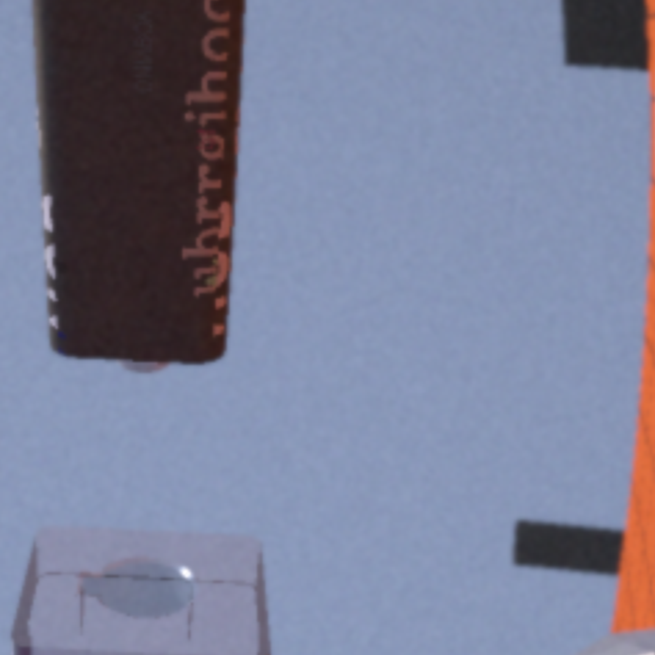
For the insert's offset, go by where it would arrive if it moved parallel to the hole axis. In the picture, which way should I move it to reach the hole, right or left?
right

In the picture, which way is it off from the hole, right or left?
left

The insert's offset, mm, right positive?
-1 mm

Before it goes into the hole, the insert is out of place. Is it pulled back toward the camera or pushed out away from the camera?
Pushed out

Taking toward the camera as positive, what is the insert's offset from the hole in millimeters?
-6 mm

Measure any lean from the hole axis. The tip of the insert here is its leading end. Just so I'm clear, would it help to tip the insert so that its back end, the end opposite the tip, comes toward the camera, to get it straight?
No

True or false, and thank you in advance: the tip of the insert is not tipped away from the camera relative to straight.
False

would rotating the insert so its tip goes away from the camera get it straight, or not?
no
